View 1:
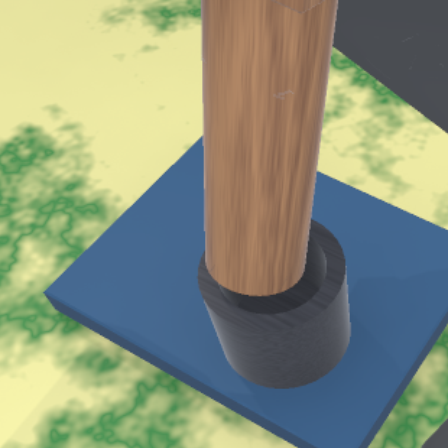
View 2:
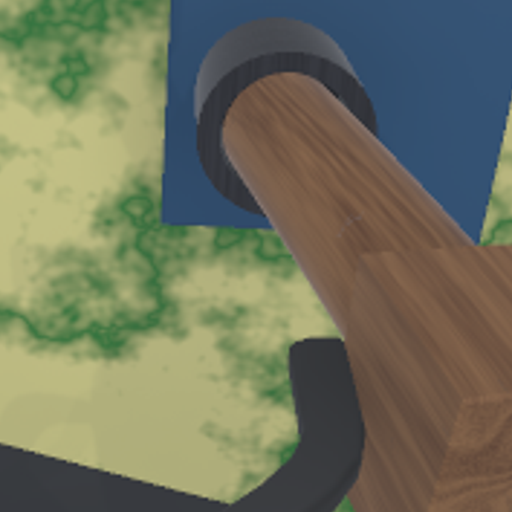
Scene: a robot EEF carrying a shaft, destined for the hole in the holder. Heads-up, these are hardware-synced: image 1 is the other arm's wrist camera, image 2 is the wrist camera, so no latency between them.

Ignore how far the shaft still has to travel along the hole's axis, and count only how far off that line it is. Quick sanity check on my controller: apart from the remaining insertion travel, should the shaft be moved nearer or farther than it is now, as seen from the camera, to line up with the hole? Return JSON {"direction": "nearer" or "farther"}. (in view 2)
{"direction": "farther"}
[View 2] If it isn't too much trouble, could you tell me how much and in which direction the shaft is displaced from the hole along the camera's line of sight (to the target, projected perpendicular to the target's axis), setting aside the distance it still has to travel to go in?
3.6 mm toward the camera
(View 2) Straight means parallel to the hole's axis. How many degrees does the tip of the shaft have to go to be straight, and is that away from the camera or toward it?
8°, away from the camera
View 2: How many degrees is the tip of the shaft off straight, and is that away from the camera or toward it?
8°, toward the camera
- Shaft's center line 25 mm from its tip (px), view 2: [325, 182]
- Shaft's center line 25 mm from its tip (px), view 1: [260, 181]
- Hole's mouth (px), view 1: [272, 268]
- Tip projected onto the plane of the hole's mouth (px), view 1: [257, 268]
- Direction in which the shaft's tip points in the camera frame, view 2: [-0.27, -0.69, 0.67]
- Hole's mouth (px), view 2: [287, 137]
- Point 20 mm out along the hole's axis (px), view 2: [297, 174]
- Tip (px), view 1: [255, 260]
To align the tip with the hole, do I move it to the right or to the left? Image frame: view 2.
Right
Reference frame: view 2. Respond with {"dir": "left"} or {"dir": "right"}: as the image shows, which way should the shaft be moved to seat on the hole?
{"dir": "right"}
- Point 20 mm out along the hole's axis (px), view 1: [260, 217]
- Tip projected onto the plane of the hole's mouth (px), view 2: [280, 123]
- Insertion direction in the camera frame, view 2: [-0.02, -0.67, 0.75]
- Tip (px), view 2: [281, 128]
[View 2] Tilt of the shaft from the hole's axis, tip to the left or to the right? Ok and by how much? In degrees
12° left
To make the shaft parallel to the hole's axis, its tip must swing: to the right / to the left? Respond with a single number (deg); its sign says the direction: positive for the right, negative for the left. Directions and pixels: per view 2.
12
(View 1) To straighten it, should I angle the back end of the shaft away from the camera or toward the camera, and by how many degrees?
Toward the camera, 8 degrees
